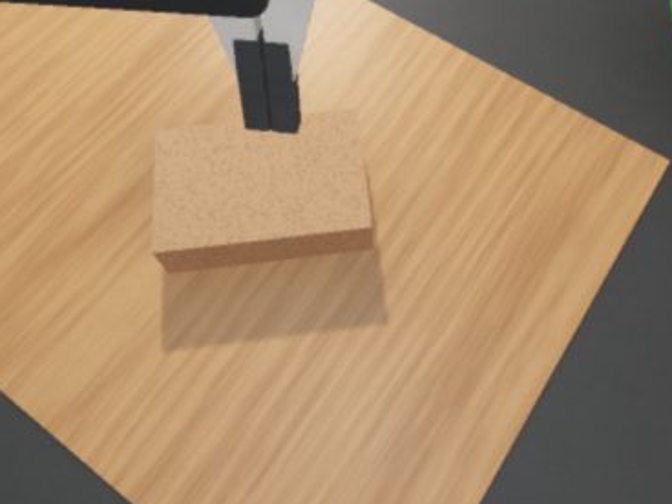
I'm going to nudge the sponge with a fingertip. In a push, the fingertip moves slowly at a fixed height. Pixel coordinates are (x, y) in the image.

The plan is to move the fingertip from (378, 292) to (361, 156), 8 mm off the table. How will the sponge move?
It slides, and turns counterclockwise by about 40° (seen from above).

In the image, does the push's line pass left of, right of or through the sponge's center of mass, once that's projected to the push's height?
Right of it

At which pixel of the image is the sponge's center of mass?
(264, 189)

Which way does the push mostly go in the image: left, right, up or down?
up
